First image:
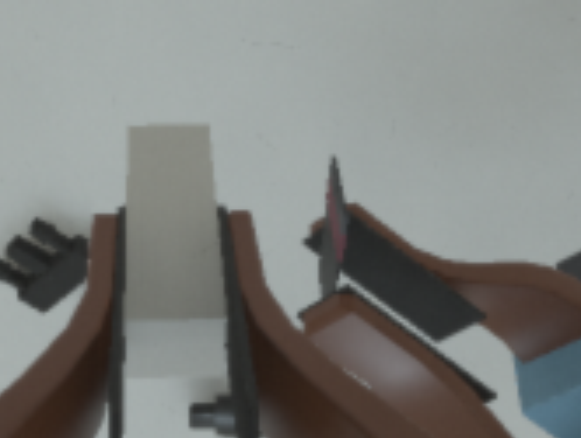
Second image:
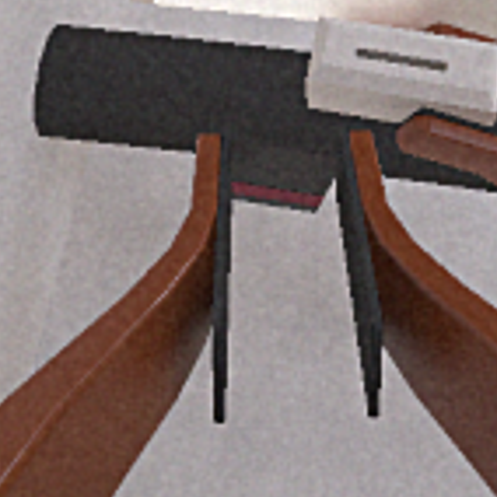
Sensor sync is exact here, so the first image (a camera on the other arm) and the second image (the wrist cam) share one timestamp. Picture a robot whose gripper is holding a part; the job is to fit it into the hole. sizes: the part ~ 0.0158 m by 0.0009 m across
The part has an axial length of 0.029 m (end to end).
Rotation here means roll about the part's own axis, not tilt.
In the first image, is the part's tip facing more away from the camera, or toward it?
Toward
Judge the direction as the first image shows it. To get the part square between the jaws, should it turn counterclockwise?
No
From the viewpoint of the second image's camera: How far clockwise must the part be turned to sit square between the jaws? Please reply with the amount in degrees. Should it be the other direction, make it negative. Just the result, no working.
-9
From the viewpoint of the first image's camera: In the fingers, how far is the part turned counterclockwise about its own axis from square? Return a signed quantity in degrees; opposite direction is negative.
+9
